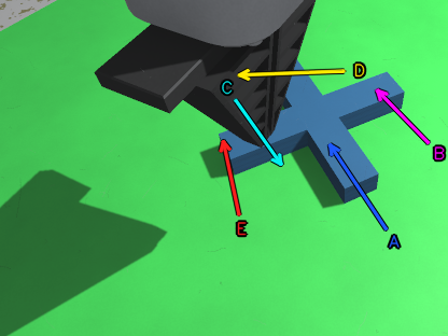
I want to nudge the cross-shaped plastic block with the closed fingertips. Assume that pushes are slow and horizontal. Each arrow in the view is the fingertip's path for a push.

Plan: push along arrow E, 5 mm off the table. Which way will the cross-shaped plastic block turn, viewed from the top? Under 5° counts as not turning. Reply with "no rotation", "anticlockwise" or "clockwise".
clockwise
